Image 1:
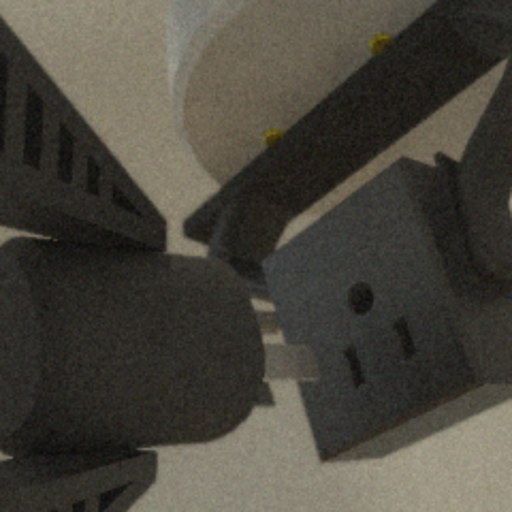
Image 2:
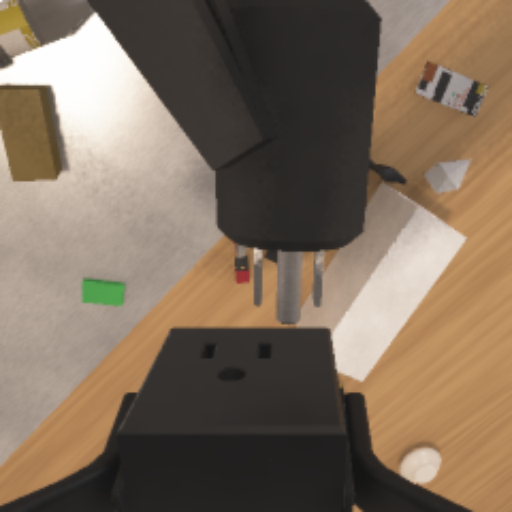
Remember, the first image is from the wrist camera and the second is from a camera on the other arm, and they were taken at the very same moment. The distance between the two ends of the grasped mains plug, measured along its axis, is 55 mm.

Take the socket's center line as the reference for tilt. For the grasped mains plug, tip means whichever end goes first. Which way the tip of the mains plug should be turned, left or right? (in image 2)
It should be turned to the right.

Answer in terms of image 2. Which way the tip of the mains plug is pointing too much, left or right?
It points too much to the left.

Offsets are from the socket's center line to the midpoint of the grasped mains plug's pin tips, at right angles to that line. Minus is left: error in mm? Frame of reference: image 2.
11.7 mm

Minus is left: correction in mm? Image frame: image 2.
-11.7 mm

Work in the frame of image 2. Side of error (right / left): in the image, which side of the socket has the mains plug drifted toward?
Right
